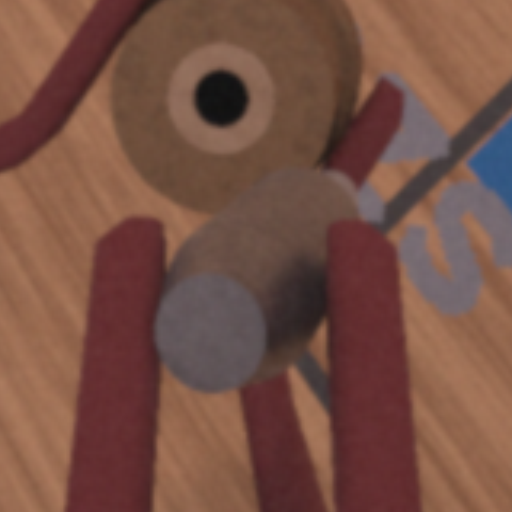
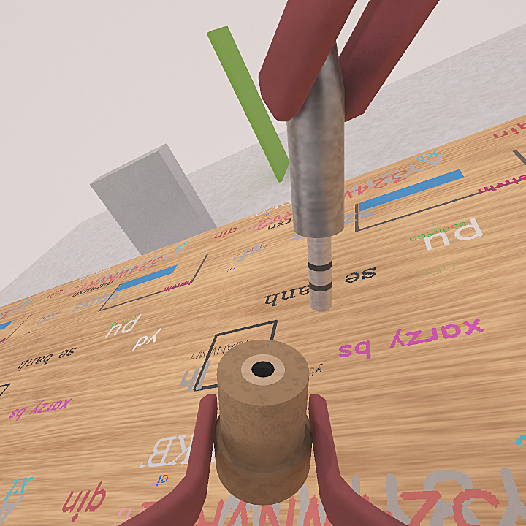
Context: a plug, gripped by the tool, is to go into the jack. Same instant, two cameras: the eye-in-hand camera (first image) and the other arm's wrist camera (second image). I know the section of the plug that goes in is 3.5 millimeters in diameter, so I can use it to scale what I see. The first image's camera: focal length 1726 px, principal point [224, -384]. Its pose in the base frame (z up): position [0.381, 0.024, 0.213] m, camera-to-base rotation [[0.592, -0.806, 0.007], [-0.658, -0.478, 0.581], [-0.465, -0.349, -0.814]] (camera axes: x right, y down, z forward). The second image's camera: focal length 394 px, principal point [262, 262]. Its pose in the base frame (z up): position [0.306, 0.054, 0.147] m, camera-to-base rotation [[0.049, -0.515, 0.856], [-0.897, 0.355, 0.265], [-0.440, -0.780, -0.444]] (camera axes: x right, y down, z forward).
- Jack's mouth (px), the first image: [221, 98]
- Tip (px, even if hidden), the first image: [331, 198]
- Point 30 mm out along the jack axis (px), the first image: [163, 174]
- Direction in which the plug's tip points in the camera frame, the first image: [0.19, 0.18, 0.96]
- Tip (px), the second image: [321, 307]
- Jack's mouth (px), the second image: [263, 369]
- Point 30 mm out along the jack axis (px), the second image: [263, 202]
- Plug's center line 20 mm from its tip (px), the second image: [317, 186]
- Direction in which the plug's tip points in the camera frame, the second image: [0.10, 0.87, 0.48]
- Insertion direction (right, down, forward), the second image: [0.00, 0.88, 0.48]
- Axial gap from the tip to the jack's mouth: 12.2 mm
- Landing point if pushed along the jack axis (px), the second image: [316, 365]
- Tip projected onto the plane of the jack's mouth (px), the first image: [338, 164]

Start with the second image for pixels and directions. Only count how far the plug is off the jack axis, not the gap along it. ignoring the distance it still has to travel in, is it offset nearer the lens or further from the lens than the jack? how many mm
further from the lens, 1.8 mm

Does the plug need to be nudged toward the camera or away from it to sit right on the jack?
Toward it

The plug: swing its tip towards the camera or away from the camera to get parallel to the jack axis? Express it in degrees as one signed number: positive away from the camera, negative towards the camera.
-1

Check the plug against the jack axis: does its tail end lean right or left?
Left

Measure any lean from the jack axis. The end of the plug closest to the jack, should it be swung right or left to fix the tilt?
It should be swung left.
